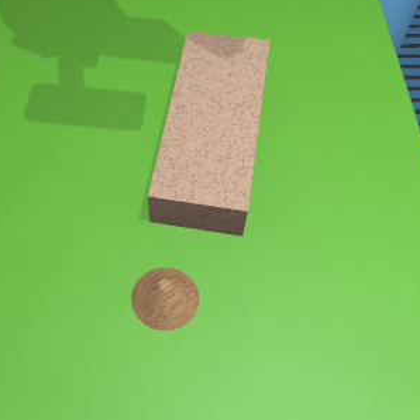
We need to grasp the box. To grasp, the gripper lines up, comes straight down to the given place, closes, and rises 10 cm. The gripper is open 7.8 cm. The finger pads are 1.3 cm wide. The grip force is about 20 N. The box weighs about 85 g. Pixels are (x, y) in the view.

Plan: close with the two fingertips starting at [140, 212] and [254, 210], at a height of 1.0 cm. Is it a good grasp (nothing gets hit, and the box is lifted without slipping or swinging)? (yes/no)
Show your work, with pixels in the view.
Way in: clear.
The fingers overlap it by 2.3 cm from their tips.
Width at the pads: 6.7 cm
Once gripped, the pads press on it about 5° from head-on.
Weight: about 85 g
Center of mass: [213, 125], 7.3 cm horizontally from the middle of where it's gripped
The pads can hold that.
Answer: yes
